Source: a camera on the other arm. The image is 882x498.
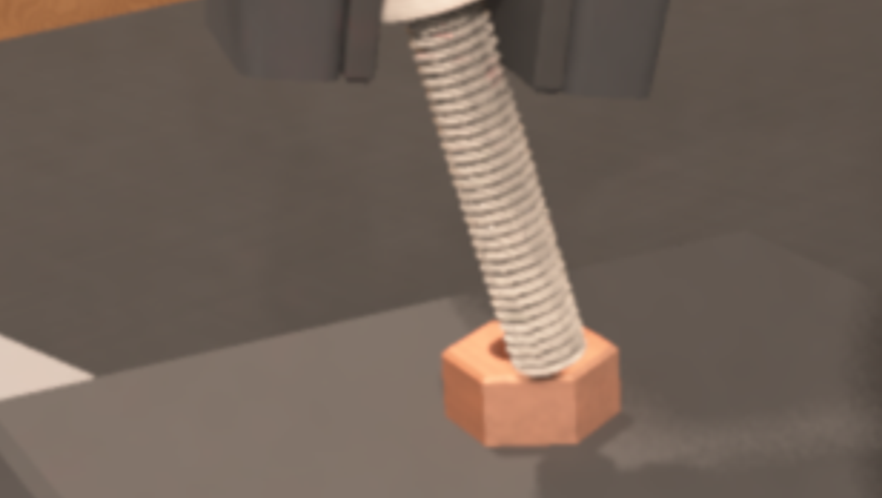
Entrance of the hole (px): x=529, y=347
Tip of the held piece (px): x=550, y=356
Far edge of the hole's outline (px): x=529, y=332
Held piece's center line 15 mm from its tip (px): x=495, y=177
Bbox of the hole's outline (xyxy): [488, 331, 571, 363]
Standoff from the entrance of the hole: 1.9 mm
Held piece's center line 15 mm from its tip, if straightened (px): x=542, y=164
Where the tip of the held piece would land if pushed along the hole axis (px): x=551, y=380
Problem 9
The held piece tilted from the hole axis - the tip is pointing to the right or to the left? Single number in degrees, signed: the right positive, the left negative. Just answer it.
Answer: +13.4
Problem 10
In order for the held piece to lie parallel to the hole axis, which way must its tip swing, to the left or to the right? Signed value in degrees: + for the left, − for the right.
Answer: +13.4
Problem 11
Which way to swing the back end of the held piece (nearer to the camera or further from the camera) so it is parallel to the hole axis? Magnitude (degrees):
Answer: 4.5 degrees further
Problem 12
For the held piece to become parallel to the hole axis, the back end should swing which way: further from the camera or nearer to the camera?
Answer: Further
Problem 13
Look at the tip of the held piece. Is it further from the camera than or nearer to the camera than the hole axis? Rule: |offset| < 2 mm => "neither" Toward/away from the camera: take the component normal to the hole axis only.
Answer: Nearer
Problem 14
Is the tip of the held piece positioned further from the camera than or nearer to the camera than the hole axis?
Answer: Nearer
